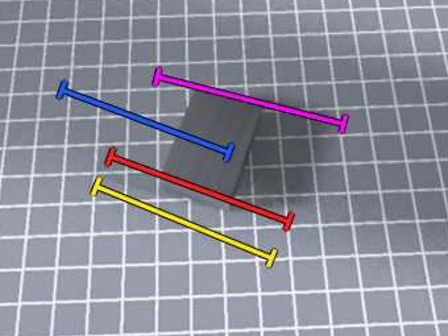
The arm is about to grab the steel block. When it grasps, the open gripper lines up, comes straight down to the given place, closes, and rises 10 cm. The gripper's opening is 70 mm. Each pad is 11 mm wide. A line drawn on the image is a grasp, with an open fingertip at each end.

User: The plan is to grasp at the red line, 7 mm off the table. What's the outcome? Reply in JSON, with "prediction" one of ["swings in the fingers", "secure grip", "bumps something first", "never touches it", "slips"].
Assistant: {"prediction": "secure grip"}
